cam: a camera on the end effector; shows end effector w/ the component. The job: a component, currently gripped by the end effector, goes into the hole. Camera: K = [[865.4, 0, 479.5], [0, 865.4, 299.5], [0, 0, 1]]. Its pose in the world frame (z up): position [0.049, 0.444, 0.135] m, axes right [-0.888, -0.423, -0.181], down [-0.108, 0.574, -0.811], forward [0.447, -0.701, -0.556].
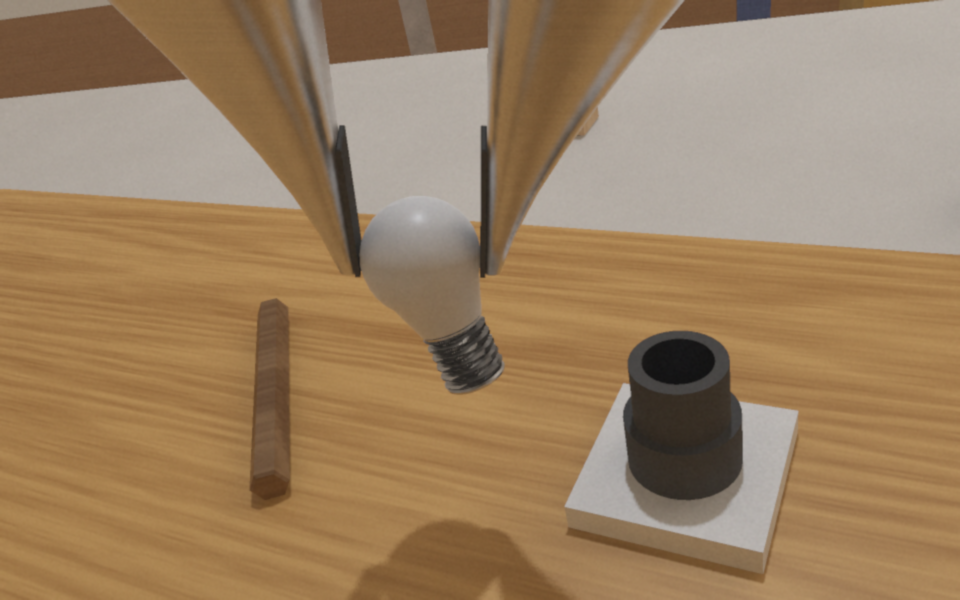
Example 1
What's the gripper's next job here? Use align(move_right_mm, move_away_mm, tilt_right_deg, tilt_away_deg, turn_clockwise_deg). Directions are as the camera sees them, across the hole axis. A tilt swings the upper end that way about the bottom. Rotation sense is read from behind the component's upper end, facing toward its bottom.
align(36.8, 1.7, 13, -14, 0)
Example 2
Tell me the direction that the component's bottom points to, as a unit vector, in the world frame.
[-0.30, 0.12, -0.95]
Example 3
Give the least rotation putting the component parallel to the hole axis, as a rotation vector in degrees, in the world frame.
[-7, -17, 0]
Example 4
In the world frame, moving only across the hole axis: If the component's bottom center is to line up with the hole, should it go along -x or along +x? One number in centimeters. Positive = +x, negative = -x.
-3.2
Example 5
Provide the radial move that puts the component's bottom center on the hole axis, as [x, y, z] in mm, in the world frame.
[-32.4, -17.5, 0.0]
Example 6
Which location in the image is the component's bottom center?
x=476, y=378
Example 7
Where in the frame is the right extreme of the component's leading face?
x=505, y=367
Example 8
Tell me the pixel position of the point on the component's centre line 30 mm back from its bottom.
x=409, y=232
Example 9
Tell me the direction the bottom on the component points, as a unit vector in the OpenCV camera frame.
[0.39, 0.87, 0.31]
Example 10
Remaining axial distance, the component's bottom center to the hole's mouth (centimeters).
0.4 cm
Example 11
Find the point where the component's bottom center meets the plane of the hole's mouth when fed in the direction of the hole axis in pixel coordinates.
x=480, y=395
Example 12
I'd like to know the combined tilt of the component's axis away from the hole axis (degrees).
18.7°
